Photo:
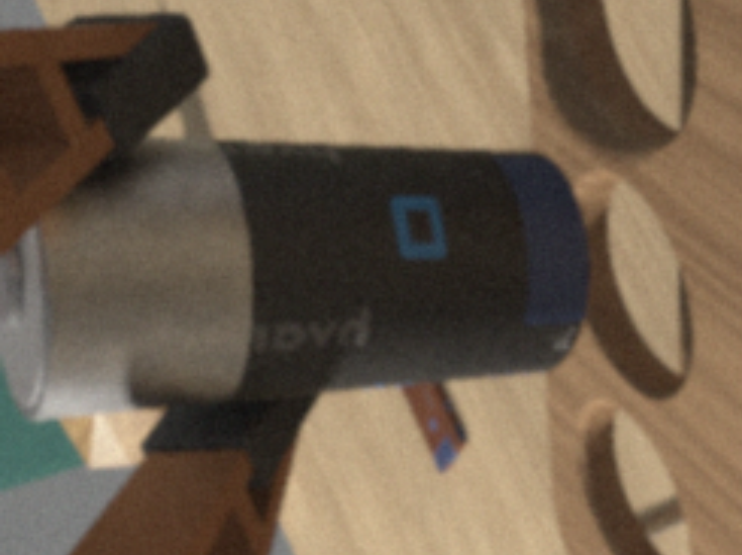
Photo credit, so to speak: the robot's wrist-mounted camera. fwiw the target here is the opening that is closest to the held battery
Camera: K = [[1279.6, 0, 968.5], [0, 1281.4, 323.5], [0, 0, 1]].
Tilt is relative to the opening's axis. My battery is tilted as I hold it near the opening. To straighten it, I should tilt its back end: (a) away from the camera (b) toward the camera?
a
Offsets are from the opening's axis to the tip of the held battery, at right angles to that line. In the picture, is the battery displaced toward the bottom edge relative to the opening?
No
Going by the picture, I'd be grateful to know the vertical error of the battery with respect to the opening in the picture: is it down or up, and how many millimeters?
Up, 5.9 mm
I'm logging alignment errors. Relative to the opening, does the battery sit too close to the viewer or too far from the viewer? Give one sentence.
It sits too far from the viewer.
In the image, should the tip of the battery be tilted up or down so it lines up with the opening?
up
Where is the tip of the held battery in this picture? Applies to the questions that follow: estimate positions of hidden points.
(536, 262)
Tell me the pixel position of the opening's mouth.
(626, 287)
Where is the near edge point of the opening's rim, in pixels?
(677, 274)
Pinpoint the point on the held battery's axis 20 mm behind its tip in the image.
(360, 267)
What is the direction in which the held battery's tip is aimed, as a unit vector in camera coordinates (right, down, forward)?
[0.70, -0.06, 0.71]
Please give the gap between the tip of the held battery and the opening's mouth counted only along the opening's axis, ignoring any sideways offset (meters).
0.0091
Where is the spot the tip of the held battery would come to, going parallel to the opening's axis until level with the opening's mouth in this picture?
(606, 242)
